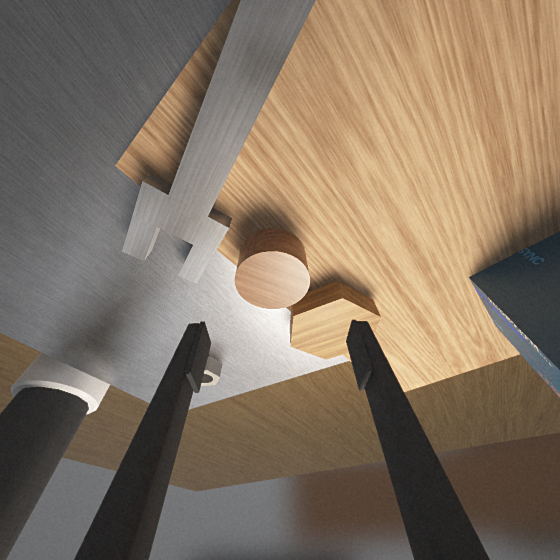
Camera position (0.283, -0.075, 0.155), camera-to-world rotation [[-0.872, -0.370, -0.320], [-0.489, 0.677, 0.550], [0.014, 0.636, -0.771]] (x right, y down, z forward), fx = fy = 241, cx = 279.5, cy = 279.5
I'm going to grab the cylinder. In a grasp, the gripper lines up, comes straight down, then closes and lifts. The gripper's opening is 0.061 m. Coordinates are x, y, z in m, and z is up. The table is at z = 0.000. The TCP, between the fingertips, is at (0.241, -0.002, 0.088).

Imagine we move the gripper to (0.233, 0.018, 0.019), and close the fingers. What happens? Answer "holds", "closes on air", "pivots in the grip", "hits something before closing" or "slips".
holds

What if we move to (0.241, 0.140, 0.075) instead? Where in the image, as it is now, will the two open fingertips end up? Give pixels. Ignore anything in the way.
(153, 419) and (230, 417)

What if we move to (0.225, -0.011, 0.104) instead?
(247, 366) and (405, 364)

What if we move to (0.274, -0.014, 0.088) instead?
(133, 286) and (300, 284)

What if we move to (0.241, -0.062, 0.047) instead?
(274, 178) and (416, 177)

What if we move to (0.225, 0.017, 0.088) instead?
(226, 362) and (348, 361)

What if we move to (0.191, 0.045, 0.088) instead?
(262, 400) and (362, 398)

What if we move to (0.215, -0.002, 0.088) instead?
(261, 348) and (390, 346)

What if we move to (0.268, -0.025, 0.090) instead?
(153, 275) and (333, 273)
